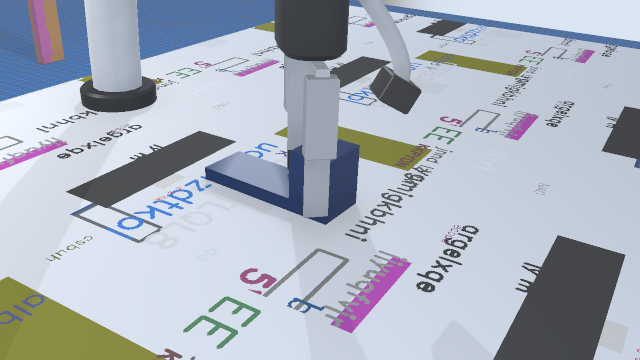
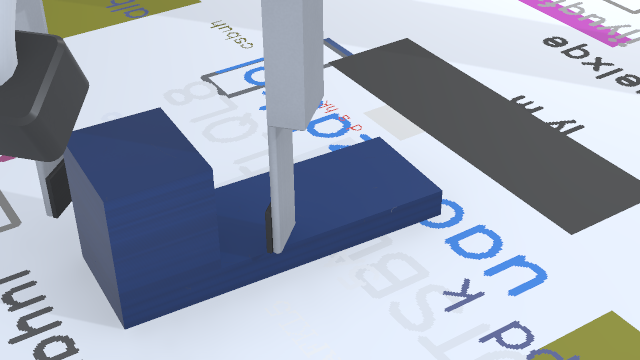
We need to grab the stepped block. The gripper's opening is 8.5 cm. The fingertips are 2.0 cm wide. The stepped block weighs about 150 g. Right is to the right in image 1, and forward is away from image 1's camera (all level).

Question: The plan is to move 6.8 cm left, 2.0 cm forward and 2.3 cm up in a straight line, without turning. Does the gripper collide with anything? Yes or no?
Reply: No
